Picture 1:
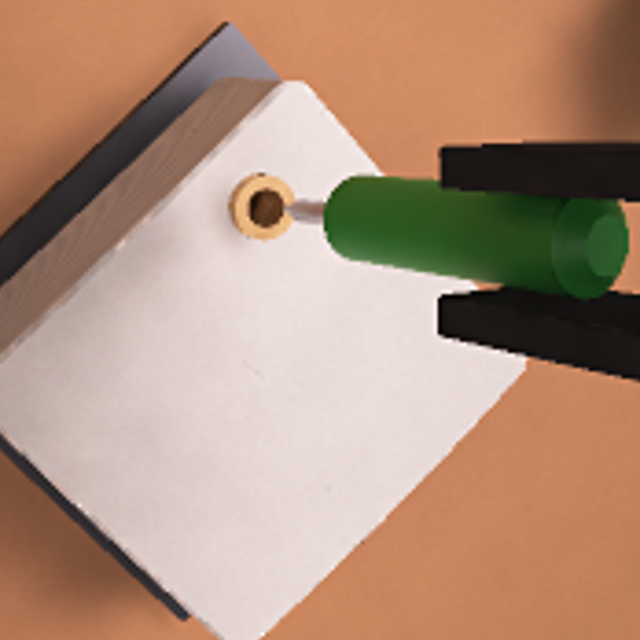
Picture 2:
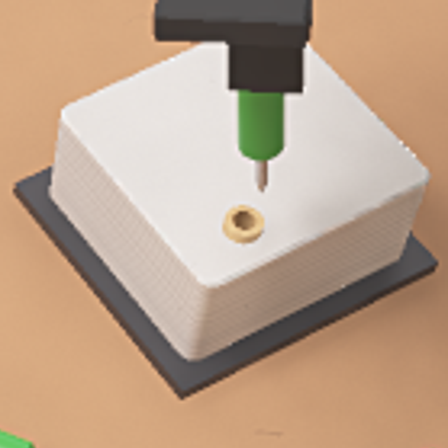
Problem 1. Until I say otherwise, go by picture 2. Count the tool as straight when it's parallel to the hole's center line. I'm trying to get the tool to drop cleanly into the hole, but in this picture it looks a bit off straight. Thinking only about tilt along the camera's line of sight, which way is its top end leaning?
Toward the camera
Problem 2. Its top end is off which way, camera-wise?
Toward the camera.
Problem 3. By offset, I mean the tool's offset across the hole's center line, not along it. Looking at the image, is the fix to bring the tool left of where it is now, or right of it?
The fix is to bring it left.
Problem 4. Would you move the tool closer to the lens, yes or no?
No
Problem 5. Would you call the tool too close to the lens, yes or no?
Yes
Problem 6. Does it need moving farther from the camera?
Yes.
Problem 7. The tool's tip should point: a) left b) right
a
